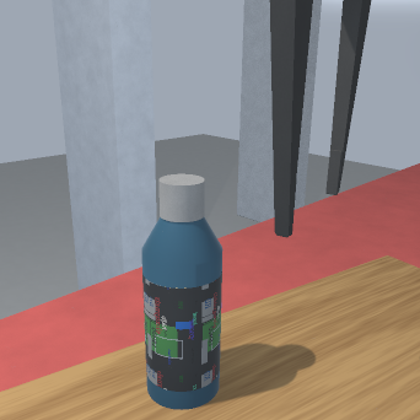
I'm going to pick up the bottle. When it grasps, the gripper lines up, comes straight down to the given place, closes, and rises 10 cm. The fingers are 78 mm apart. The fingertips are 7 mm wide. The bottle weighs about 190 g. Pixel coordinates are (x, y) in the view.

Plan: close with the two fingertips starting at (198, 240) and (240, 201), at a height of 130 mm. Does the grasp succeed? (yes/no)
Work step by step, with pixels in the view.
Way in: clear.
Between the pads: nothing. They close 9 mm to the side of it.
Answer: no
